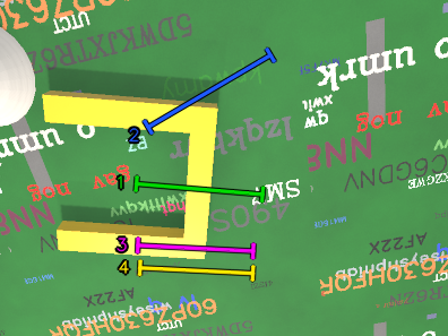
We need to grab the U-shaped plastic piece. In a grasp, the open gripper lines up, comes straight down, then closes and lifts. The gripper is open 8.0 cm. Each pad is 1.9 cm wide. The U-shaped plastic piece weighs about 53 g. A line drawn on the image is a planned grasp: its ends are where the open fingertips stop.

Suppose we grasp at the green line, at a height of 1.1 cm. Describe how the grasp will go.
It's held firmly, and lifts cleanly.
